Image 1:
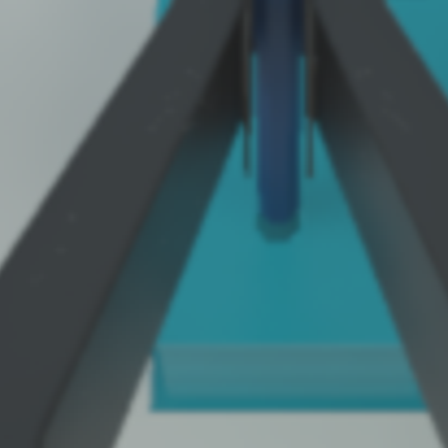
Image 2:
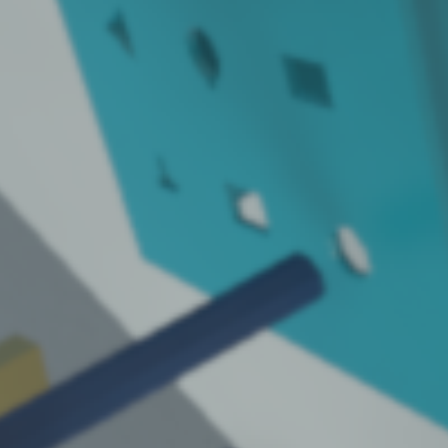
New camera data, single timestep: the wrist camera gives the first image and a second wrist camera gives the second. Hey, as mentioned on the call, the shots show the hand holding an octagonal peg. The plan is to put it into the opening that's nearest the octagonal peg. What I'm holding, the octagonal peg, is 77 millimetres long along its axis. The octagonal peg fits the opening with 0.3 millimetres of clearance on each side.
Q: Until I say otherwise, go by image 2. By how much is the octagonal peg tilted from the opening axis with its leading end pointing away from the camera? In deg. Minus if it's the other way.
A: 0
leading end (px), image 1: (278, 205)
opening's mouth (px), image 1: (278, 221)
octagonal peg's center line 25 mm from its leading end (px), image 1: (278, 131)
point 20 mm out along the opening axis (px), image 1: (278, 166)
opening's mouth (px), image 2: (348, 253)
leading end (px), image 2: (309, 274)
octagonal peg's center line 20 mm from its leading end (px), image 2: (180, 346)
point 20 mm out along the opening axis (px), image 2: (220, 324)
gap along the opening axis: 6.1 mm
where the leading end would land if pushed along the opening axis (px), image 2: (348, 253)
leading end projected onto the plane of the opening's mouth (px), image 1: (278, 221)

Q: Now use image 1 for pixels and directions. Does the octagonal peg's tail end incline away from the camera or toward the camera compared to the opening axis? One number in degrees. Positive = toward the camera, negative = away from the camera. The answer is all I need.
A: 0

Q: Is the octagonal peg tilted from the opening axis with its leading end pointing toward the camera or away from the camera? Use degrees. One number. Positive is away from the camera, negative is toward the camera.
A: 0
